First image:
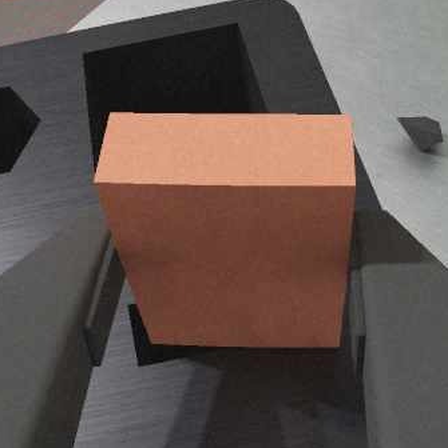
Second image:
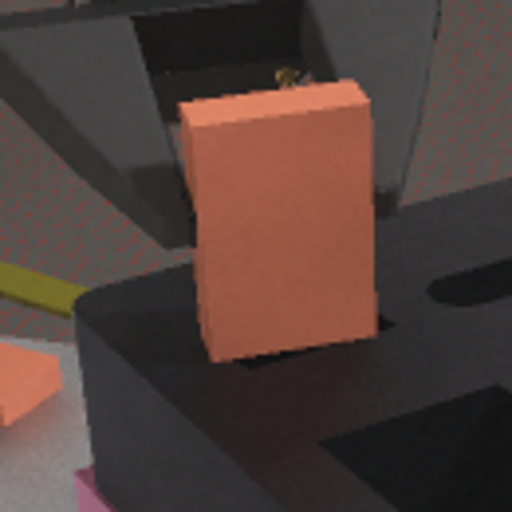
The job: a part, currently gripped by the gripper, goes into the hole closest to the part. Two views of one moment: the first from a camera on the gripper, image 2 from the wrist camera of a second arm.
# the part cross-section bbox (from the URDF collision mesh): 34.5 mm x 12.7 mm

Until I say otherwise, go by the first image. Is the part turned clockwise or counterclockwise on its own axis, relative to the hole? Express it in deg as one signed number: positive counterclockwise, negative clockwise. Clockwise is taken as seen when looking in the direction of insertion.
-15.7
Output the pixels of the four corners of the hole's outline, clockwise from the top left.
(127, 304), (304, 265), (323, 324), (138, 367)
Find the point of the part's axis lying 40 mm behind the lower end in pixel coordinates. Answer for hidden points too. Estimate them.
(230, 189)
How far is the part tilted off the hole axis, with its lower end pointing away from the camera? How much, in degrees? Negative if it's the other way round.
-1.4
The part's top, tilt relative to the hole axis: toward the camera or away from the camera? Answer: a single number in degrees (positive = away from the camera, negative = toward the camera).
1.4
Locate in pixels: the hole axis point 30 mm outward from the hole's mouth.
(205, 232)
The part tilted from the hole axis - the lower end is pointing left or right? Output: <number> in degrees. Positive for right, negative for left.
-1.1
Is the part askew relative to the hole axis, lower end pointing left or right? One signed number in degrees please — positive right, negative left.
-1.1
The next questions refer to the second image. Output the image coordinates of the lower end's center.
(287, 335)
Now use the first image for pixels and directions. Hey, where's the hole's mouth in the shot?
(223, 316)
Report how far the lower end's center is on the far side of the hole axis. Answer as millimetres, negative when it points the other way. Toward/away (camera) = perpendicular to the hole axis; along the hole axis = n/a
-1.3
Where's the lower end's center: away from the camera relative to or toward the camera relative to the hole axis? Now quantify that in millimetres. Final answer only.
Toward, 1.3 mm
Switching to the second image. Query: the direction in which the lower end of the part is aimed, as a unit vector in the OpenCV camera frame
[0.04, 0.79, 0.61]
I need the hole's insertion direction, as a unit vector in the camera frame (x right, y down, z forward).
[0.04, 0.81, 0.59]
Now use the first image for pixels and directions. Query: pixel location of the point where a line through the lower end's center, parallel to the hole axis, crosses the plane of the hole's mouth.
(246, 318)
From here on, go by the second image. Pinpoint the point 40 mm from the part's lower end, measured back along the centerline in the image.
(277, 150)
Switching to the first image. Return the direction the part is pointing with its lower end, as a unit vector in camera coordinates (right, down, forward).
[0.00, 0.74, 0.68]
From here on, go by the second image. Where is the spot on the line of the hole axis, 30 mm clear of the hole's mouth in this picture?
(302, 197)
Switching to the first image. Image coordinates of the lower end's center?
(245, 316)
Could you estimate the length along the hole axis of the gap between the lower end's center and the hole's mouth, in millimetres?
0.6 mm
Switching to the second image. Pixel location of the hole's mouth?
(308, 335)
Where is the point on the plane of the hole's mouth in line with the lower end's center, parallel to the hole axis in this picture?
(288, 337)
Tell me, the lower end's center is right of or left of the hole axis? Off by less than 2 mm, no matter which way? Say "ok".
Left
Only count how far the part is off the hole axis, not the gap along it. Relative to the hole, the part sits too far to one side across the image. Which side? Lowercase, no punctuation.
left
